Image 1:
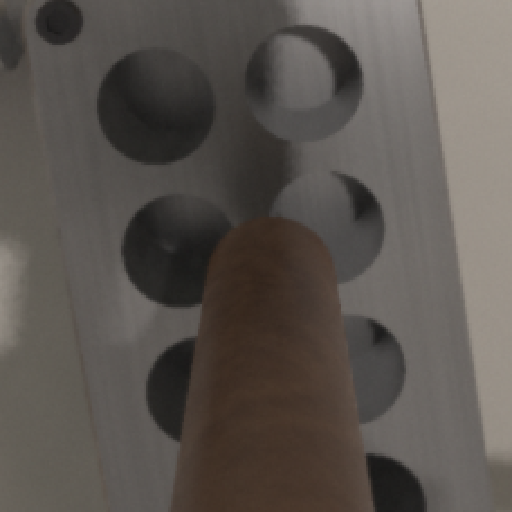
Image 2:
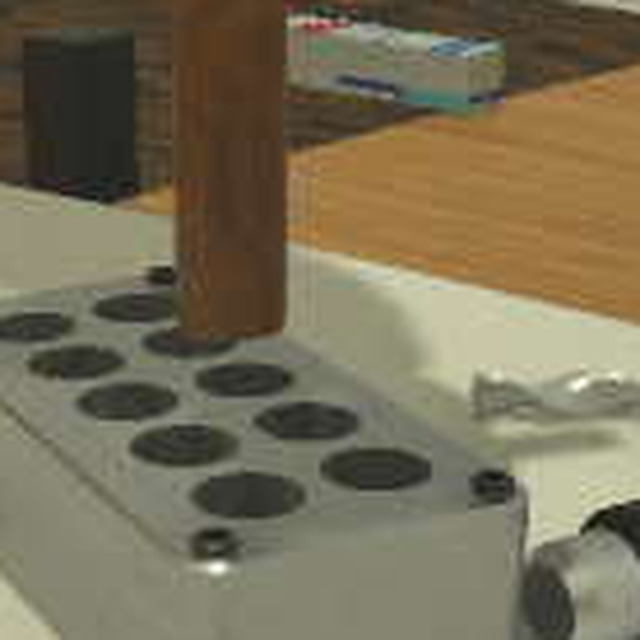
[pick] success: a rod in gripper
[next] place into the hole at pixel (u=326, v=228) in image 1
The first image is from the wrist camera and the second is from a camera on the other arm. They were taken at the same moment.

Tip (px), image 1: (271, 279)
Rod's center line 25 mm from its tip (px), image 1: (271, 369)
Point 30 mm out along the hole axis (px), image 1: (339, 314)
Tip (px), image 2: (231, 323)
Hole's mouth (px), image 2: (184, 445)
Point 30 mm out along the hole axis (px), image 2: (180, 239)
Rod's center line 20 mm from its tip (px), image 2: (230, 183)
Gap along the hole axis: 17.0 mm
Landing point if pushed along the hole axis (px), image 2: (232, 437)
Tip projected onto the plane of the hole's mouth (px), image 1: (271, 234)
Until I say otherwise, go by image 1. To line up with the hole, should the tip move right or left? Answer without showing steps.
Right
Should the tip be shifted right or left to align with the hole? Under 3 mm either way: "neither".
Right
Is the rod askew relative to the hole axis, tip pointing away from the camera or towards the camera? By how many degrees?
0°
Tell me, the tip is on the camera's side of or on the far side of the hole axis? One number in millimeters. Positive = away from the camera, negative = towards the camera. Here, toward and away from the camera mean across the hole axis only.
0.2
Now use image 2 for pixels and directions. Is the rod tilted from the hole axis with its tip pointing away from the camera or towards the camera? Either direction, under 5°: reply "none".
none
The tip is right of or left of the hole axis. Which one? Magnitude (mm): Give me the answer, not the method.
6.8 mm right
